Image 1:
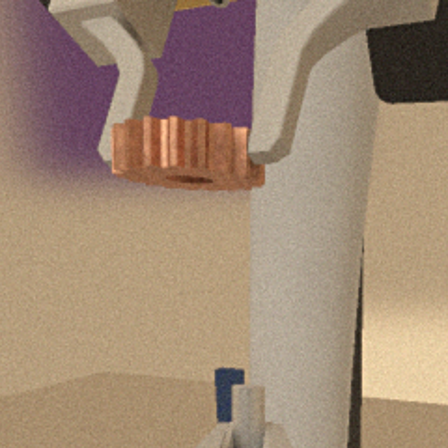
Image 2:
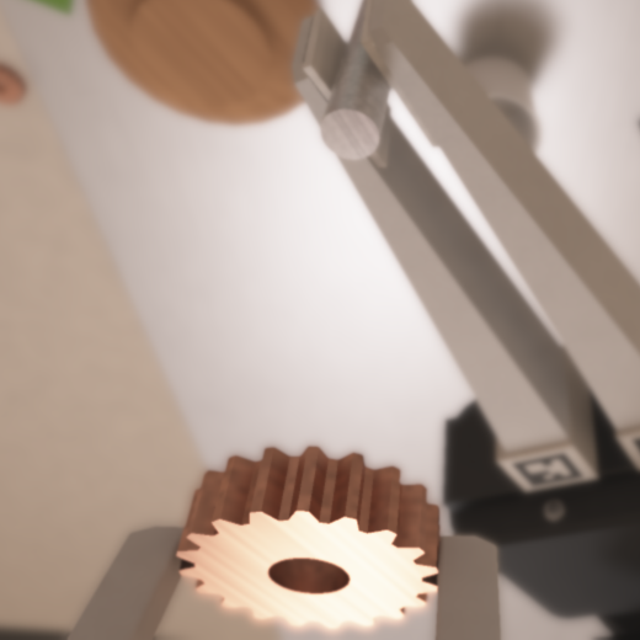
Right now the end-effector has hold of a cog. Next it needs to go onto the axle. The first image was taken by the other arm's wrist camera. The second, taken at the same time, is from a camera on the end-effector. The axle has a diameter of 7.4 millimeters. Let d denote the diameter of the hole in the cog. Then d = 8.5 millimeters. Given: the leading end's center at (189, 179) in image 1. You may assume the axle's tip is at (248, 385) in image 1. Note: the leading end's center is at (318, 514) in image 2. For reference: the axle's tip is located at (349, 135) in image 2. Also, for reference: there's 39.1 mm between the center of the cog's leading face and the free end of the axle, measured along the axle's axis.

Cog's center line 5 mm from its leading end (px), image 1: (190, 149)
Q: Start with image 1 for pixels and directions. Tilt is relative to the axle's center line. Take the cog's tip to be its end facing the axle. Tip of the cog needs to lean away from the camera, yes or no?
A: No
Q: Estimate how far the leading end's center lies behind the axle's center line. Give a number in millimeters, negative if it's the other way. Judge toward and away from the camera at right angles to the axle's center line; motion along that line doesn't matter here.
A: -19.1
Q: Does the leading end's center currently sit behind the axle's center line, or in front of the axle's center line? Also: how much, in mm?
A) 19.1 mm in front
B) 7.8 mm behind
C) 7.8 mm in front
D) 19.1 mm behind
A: A
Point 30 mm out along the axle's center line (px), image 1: (247, 244)
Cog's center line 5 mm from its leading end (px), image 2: (312, 557)
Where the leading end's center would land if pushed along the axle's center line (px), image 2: (370, 266)
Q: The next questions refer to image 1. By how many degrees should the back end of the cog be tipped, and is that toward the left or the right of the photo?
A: 2°, toward the left.
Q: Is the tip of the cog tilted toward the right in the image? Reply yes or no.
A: no
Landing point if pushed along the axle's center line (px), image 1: (196, 397)
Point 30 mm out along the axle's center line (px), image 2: (299, 314)
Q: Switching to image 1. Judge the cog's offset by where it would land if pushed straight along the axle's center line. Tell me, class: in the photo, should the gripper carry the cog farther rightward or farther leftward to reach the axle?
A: It should carry it farther rightward.
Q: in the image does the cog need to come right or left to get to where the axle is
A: right
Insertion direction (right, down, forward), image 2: [0.08, -0.72, 0.69]
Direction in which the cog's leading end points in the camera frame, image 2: [0.03, -0.73, 0.68]
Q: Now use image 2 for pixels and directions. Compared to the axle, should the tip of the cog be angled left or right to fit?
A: Right.
